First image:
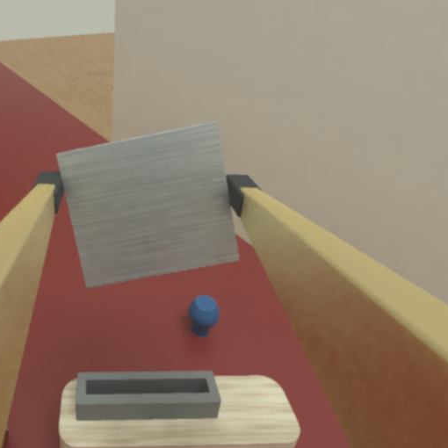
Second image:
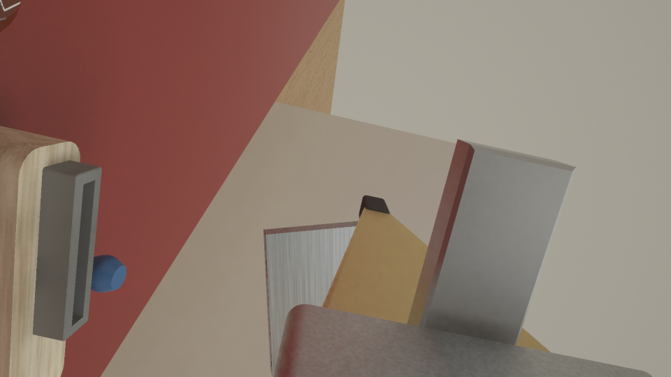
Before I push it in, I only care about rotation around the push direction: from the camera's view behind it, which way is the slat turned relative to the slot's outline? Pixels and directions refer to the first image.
Clockwise
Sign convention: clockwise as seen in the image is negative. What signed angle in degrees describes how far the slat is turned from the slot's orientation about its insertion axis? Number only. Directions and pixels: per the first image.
-2
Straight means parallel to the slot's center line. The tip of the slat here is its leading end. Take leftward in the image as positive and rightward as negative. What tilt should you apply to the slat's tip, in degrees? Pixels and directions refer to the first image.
15°
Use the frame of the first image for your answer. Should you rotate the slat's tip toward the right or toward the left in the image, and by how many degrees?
Toward the left, 15°
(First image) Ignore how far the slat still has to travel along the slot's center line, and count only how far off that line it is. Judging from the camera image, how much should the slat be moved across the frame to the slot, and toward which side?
1.4 mm toward the left
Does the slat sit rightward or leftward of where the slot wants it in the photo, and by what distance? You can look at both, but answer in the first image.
Rightward, 1.4 mm
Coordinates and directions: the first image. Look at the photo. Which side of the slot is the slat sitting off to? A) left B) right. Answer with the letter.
B
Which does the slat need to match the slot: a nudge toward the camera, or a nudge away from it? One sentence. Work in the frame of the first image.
It needs a nudge away from the camera.
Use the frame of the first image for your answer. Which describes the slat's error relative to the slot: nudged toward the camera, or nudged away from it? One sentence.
It's nudged toward the camera.
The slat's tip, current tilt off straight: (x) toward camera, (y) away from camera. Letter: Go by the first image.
x
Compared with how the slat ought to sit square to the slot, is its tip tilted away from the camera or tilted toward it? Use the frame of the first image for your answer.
Toward it
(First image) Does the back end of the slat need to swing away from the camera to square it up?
No
